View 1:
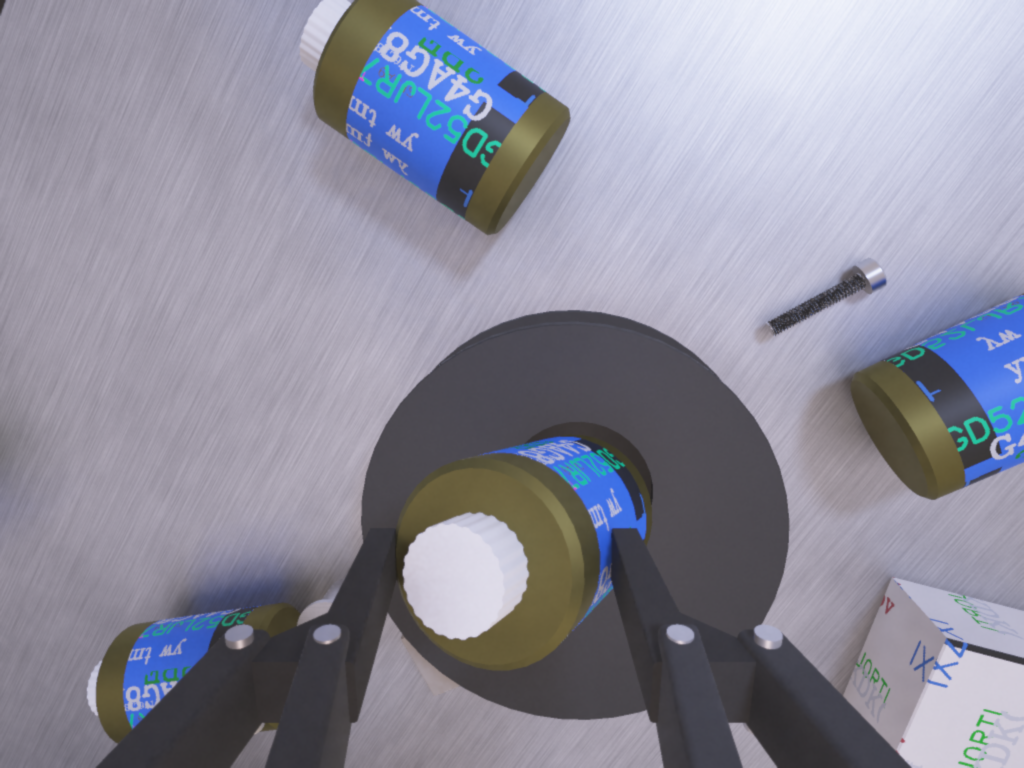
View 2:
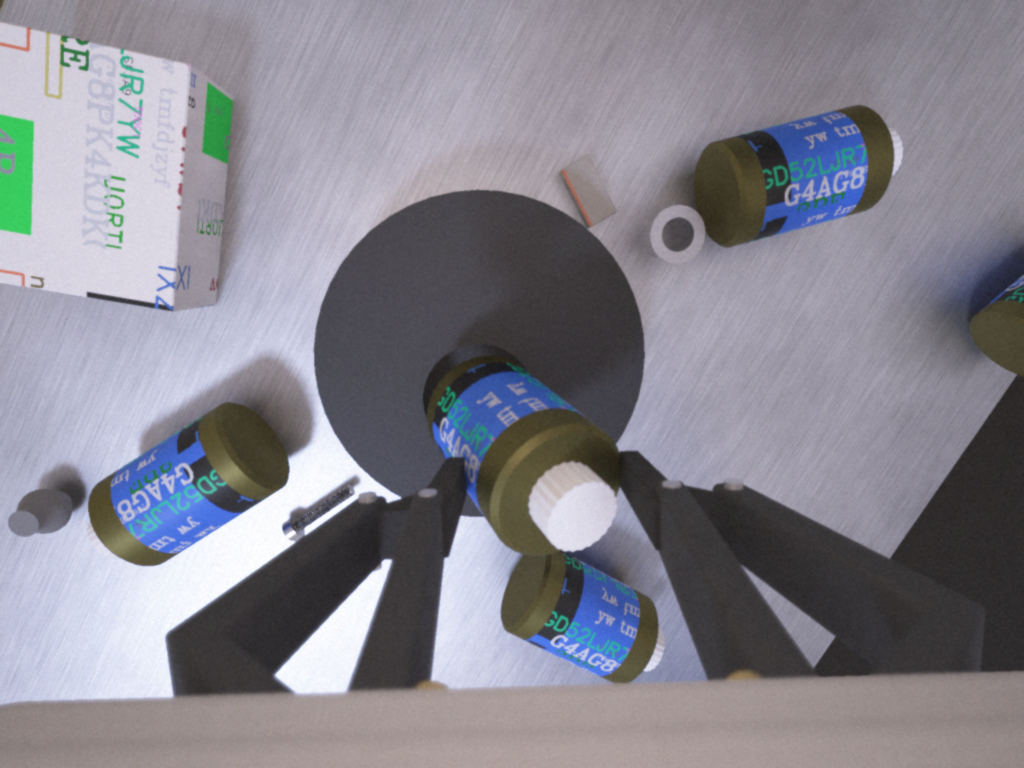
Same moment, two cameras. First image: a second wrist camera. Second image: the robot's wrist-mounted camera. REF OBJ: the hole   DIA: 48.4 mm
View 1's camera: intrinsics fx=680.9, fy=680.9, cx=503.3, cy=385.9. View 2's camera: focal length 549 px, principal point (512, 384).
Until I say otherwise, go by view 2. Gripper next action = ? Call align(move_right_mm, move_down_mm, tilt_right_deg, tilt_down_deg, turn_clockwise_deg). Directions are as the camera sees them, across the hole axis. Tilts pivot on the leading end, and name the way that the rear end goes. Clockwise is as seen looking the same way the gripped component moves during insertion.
align(0.0, -0.3, -19, -10, 0)
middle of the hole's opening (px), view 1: (578, 492)
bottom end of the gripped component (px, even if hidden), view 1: (578, 509)
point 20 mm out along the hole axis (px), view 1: (578, 517)
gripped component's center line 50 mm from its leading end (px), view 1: (513, 546)
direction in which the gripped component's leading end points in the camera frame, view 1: [0.41, -0.01, 0.91]
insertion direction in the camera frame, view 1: [0.11, -0.22, 0.97]
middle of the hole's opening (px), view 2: (479, 399)
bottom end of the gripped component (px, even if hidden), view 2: (480, 407)
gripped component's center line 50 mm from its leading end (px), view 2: (535, 466)
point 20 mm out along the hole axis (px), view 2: (481, 410)
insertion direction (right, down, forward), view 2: [-0.10, -0.20, 0.97]
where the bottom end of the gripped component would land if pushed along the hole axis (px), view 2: (479, 399)
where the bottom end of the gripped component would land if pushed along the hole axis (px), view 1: (578, 491)
